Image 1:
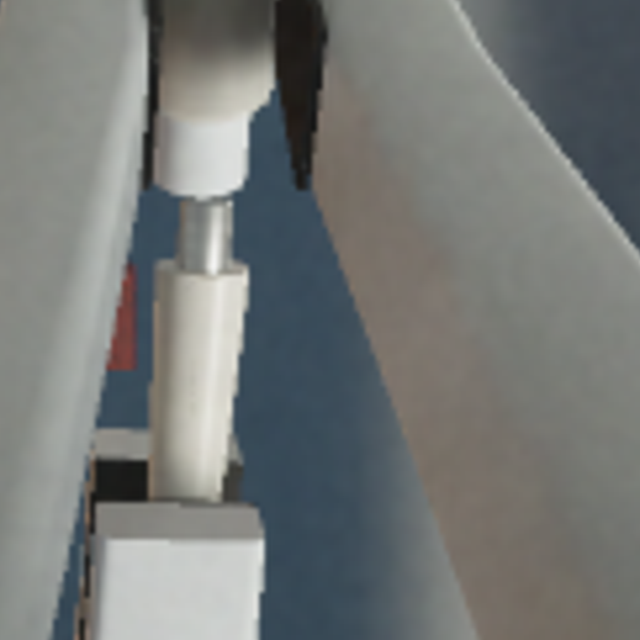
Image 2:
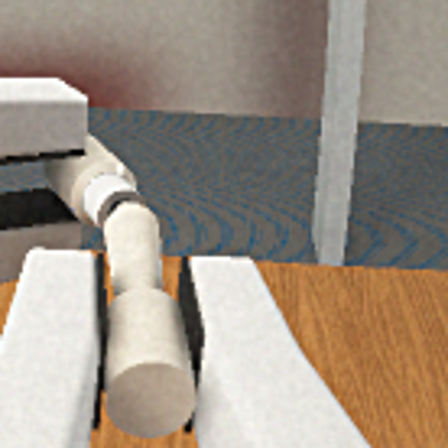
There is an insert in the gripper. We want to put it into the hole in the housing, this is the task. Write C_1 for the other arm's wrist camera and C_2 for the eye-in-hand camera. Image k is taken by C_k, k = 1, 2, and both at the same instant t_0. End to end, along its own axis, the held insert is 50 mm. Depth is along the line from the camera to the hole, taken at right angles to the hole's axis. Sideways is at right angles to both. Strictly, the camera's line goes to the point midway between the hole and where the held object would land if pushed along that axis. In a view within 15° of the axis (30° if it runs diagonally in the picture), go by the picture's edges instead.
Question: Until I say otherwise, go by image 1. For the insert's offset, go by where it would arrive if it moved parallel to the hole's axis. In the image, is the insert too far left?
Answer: No

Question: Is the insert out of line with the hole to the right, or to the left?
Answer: right

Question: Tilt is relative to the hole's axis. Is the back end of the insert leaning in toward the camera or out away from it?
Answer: toward

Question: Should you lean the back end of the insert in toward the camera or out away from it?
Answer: away

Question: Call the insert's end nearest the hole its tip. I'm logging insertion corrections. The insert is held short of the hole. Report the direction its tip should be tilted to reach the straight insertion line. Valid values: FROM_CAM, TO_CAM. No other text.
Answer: TO_CAM
